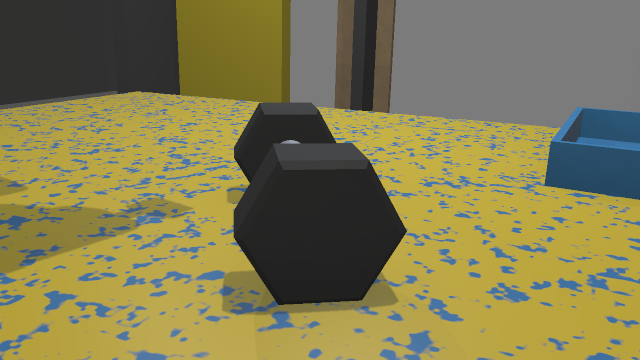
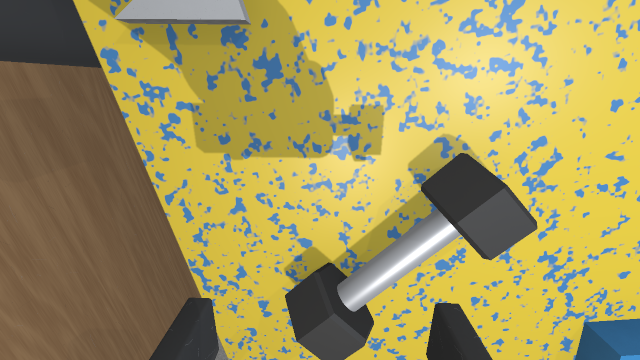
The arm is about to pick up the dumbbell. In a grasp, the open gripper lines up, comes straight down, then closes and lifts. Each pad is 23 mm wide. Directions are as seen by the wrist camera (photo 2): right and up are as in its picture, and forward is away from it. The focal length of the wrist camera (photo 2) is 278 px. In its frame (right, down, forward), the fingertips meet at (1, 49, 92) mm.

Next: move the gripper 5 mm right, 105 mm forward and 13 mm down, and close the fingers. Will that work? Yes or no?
No

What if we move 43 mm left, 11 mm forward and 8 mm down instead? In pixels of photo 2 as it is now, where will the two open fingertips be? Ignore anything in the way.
(112, 331) and (302, 336)

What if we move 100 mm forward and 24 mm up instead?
(269, 215) and (372, 216)
